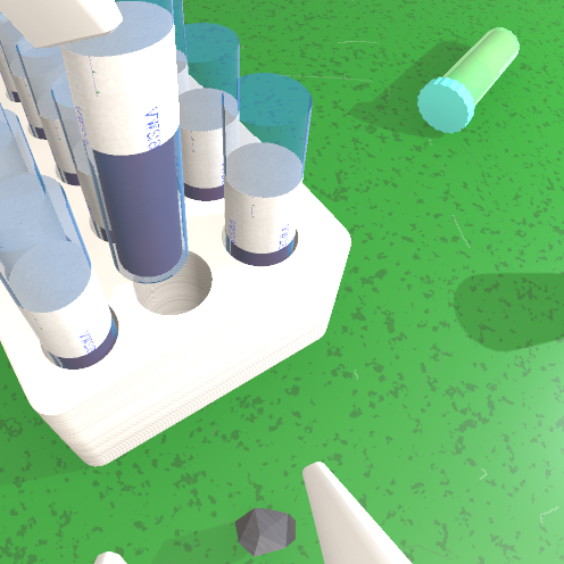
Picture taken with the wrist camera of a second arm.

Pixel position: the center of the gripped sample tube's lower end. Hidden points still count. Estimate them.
(150, 254)
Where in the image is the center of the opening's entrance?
(172, 280)
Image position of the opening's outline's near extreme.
(179, 314)
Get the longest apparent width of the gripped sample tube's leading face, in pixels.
68
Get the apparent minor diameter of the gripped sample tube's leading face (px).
53
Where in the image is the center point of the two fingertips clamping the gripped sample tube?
(116, 1)
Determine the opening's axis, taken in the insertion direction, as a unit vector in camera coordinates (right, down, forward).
[0.02, 0.39, 0.92]
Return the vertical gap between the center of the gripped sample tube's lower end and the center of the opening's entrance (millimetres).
10
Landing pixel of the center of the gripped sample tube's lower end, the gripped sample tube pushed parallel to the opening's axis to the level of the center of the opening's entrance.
(155, 274)
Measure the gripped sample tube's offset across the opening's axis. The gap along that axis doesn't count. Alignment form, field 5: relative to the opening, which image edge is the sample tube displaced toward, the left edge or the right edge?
Left edge
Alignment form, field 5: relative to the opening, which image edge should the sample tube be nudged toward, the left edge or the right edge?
Right edge
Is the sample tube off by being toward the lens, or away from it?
Away from the lens, 3 mm.
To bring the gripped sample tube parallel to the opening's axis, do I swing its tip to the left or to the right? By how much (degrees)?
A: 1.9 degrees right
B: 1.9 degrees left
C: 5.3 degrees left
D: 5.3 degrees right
A
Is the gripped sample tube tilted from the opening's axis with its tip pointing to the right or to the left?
Left
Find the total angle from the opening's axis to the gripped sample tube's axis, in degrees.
1.9
